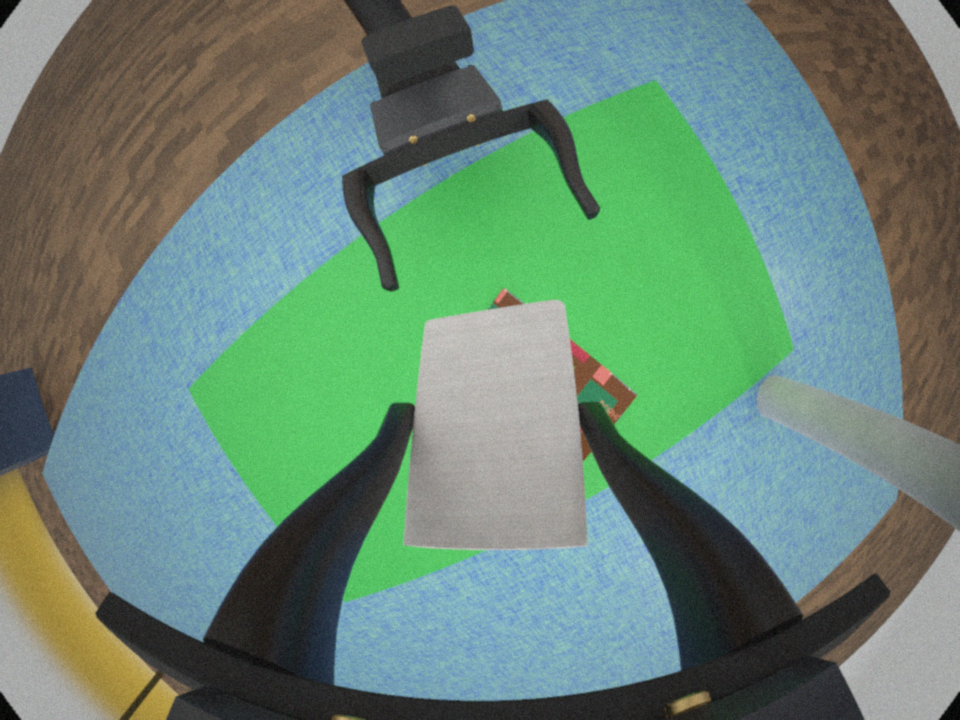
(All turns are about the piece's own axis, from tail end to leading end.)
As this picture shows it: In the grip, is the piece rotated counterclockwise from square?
yes
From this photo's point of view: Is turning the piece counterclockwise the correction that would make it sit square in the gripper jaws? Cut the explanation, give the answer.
no
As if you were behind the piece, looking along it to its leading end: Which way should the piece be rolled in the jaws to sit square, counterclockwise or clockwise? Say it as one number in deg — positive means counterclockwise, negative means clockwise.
-16
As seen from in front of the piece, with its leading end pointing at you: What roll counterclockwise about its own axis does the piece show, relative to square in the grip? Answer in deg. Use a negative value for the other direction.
-16
